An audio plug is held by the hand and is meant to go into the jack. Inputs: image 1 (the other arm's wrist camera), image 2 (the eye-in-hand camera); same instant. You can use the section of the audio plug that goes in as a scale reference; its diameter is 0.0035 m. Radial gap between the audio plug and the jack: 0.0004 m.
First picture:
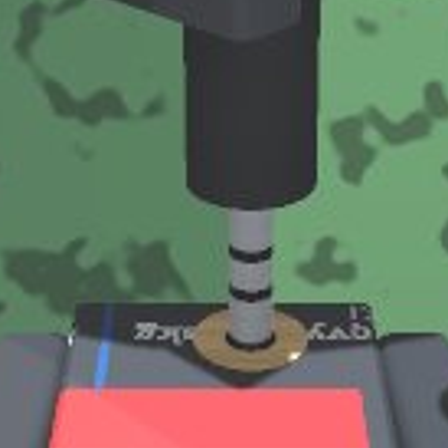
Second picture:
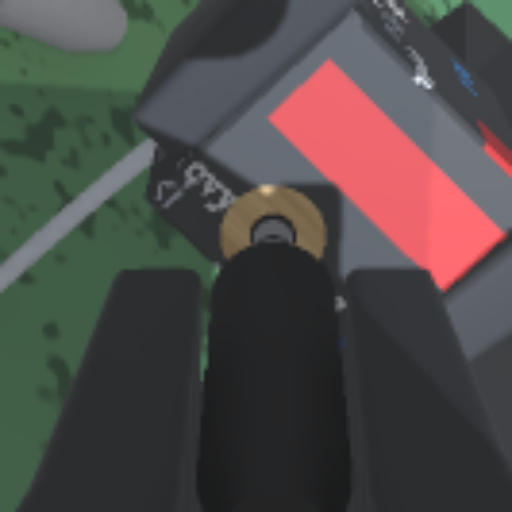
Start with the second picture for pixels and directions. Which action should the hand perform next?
It's lined up and straight, so slide it straight in.
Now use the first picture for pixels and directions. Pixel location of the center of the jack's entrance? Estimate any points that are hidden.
[250, 337]
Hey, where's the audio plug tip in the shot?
[250, 336]
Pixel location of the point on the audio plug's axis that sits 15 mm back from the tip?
[251, 169]
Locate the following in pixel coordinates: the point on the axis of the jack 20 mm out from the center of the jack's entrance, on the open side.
[252, 111]
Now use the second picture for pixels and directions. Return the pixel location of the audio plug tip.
[273, 236]
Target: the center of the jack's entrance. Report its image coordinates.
[273, 235]
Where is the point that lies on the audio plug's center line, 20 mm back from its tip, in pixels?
[273, 331]
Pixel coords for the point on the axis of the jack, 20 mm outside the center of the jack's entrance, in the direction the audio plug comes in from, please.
[273, 329]
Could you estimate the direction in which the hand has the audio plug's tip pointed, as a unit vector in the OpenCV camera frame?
[-0.02, -0.22, 0.98]
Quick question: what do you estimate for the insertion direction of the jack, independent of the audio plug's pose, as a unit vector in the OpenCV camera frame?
[-0.02, -0.21, 0.98]
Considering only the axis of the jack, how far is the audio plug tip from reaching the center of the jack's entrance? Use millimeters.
0 mm
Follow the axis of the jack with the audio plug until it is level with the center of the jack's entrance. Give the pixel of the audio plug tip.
[273, 235]
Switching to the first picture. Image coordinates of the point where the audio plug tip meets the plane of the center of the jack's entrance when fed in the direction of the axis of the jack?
[250, 337]
